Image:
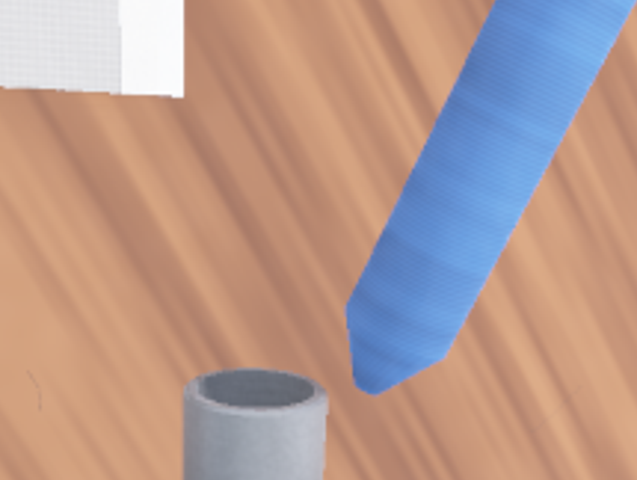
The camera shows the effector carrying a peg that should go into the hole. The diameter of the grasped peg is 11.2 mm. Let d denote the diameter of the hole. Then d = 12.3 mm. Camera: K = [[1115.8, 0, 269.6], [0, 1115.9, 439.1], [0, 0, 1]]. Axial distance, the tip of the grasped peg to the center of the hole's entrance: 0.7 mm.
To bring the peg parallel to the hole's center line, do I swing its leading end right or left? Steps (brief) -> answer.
Leading end at (366, 388)
30 mm back along its center line: (507, 112)
If it were straight, that would be at (386, 82)
The difference has a component of 122.3 px right
At about 10.82 px/mm, that's 122.3 / 10.82 = 11.3 mm
Its rear end leans asin(11.3 / 30) = 22° that way, so its leading end points left
=> right
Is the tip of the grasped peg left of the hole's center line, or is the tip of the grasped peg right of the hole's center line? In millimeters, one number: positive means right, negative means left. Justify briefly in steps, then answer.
Leading end at (366, 388), hole at (255, 388)
Gap along the axis ≈ 0.7 mm
Pushed straight in, it lands at (365, 394)
Its miss has a component of 110.6 px right
Scale that way ≈ 9.69 px/mm
Offset = 110.6 / 9.69 = 11.4 mm
=> 11.4
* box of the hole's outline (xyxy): [196, 370, 314, 407]
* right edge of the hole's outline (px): (314, 390)
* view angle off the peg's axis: 73°
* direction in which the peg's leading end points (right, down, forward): [-0.40, 0.83, 0.37]
